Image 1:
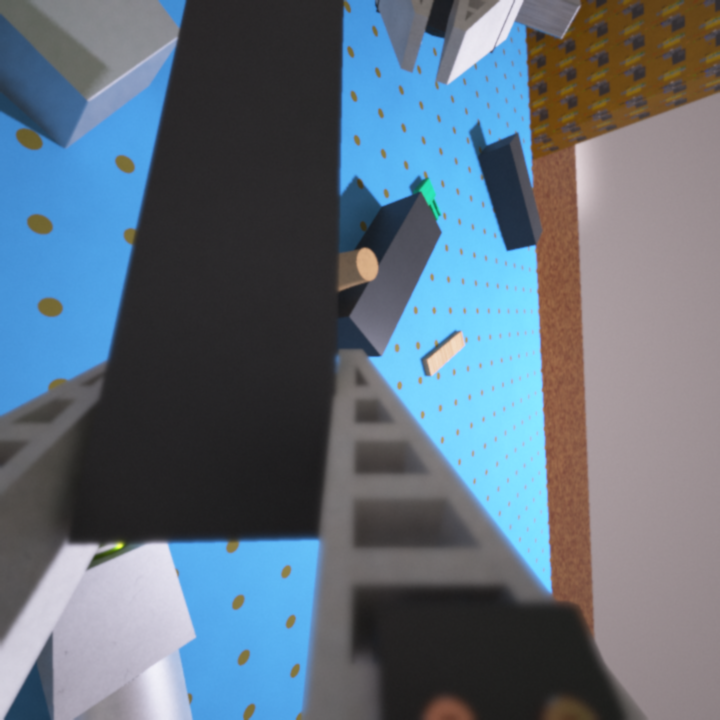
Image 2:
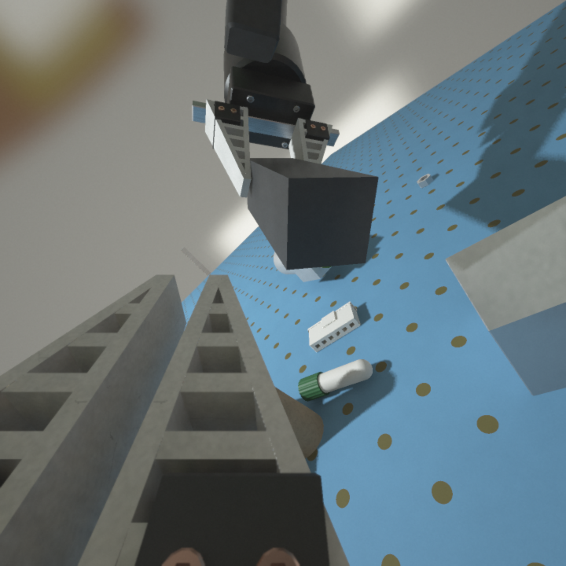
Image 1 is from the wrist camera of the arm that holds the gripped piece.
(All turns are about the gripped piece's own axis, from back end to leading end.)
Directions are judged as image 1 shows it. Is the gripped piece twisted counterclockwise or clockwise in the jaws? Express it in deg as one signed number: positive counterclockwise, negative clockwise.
-8
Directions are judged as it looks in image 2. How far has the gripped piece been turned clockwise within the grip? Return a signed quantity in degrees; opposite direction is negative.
-8
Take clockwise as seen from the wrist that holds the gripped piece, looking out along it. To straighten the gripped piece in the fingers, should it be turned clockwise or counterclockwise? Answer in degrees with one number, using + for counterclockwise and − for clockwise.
8
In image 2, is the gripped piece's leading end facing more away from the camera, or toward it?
Toward
